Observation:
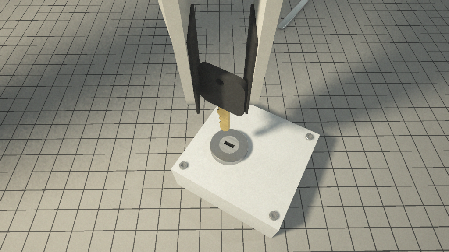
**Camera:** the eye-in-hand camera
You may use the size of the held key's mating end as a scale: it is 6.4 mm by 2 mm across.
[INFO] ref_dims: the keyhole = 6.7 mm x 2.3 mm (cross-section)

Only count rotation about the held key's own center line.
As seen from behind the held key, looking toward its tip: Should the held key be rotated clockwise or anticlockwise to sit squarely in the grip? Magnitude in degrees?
31.5 degrees anticlockwise
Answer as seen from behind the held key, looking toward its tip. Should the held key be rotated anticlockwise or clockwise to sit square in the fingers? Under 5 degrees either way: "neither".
anticlockwise
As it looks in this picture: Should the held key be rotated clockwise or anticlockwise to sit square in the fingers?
anticlockwise
